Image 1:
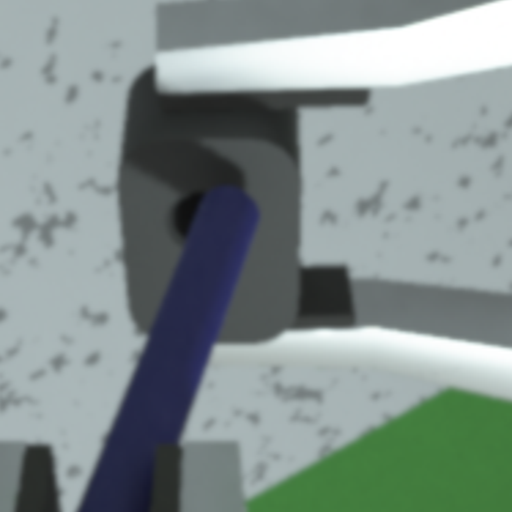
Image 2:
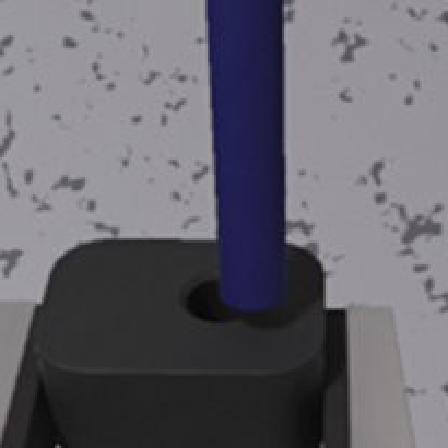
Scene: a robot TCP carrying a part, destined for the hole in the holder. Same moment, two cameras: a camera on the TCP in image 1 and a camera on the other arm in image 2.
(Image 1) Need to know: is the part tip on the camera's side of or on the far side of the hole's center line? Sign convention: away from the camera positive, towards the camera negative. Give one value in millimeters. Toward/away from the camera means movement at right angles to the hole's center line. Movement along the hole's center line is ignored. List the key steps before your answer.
Image 1: leading end at [230, 212], hole at [202, 222]
Image 2: leading end at [253, 292], hole at [220, 295]
Let g be the gap along the axis, d the offset away from image 1's camera, and s the offset to the right in image 1
s ≈ 3.1 mm
In image 1 it looks -1.3 mm out along the axis: 0.57 g + 0.82 d - 0.01 s = -1.3
In image 2 it looks 0.1 mm out along the axis: 0.76 g + 0.1 d - 0.64 s = 0.1
Solving: g = 3.2 mm, d = -3.8 mm
So: -3.8
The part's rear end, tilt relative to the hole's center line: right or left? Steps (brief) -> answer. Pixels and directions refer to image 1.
Leading end at [230, 212]
30 mm back along its center line: [163, 387]
If it were straight, that would be at [226, 389]
The difference has a component of 63.4 px left
At about 10.2 px/mm, that's 63.4 / 10.2 = 6.2 mm
Its rear end leans asin(6.2 / 30) = 12° that way, so its leading end points right
So: left
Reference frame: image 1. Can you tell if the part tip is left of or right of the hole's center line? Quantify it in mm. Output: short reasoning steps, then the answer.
Leading end at [230, 212], hole at [202, 222]
Gap along the axis ≈ 3.3 mm
Pushed straight in, it lands at [230, 195]
Its miss has a component of 27.3 px right
Scale that way ≈ 8.67 px/mm
Offset = 27.3 / 8.67 = 3.1 mm
So: 3.1 mm right
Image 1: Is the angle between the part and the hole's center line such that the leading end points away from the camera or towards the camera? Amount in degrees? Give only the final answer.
1° towards
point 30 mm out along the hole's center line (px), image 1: [195, 395]
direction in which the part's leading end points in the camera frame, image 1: [0.21, -0.73, 0.65]
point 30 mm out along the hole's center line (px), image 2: [203, 26]
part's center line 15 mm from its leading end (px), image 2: [249, 150]
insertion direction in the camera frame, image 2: [-0.02, 0.69, 0.72]
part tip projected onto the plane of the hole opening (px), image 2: [254, 317]
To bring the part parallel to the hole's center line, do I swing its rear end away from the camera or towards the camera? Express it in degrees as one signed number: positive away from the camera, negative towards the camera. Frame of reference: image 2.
-12
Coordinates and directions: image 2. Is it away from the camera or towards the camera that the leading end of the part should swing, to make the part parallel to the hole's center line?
away
